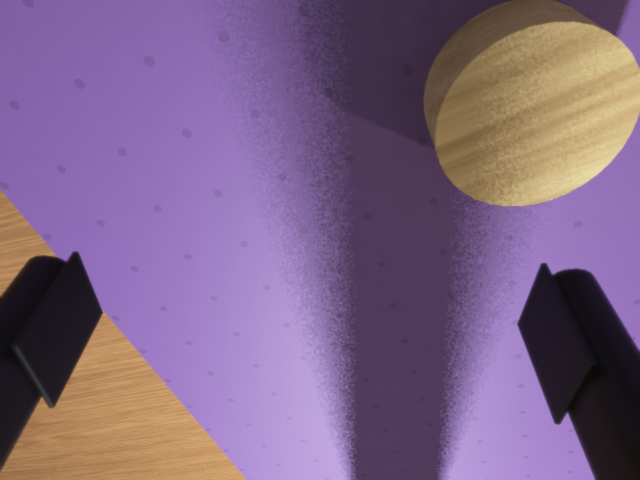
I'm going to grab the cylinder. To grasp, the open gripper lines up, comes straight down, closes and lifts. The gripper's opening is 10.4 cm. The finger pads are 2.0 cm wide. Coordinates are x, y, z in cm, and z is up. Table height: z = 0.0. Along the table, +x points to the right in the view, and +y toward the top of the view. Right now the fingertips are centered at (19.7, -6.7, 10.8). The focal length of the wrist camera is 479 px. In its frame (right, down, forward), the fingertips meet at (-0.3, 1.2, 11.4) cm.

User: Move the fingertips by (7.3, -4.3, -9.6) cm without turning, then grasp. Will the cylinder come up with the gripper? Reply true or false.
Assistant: false
